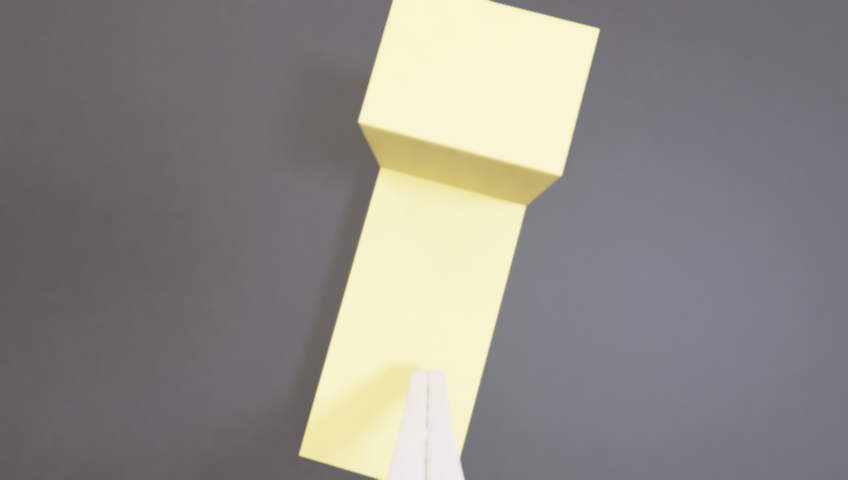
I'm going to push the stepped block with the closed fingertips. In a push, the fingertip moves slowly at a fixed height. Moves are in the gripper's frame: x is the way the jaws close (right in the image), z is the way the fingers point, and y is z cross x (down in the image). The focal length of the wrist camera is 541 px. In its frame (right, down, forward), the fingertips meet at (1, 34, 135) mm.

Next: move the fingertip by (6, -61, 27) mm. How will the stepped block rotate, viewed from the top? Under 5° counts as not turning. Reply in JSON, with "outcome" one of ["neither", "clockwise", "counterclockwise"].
{"outcome": "neither"}

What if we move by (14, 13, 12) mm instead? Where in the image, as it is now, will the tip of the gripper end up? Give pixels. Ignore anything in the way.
(479, 392)
